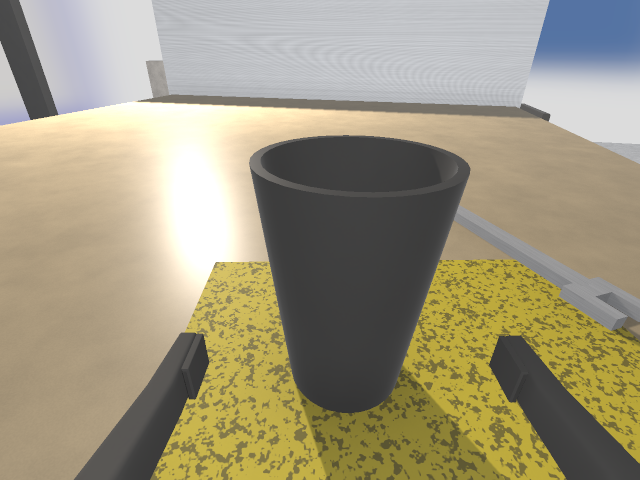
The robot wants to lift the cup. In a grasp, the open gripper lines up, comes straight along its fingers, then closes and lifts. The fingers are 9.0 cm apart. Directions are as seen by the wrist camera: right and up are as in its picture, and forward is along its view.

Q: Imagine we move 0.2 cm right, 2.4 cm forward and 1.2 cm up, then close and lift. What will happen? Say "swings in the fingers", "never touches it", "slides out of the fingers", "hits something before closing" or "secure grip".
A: secure grip

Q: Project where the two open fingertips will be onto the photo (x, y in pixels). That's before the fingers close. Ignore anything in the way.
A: (233, 297) and (468, 299)

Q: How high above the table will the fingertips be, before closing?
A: 4.6 cm

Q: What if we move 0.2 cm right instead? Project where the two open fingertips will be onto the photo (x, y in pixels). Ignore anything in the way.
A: (213, 347) and (499, 350)

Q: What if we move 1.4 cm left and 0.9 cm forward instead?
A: (174, 339) and (439, 341)
